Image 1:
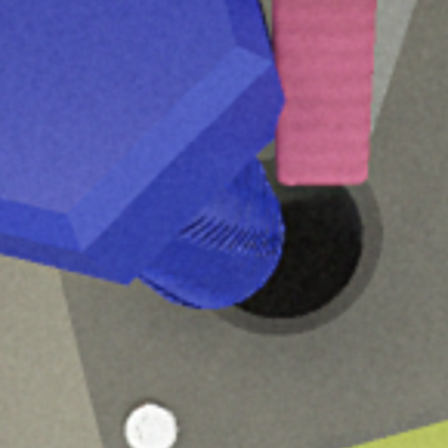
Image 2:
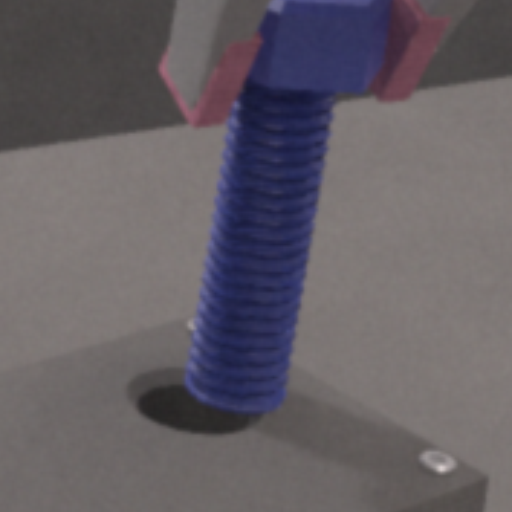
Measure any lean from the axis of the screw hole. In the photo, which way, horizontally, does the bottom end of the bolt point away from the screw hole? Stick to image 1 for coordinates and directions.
Right
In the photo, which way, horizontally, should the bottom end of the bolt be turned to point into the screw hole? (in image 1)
Left
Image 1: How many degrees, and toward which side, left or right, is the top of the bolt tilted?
3 degrees, left
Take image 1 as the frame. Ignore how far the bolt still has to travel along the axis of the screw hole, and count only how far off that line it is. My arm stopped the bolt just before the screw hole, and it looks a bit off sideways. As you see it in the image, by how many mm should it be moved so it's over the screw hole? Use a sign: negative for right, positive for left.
-7.2 mm
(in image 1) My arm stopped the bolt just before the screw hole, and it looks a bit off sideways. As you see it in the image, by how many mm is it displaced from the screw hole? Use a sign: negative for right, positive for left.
+7.2 mm
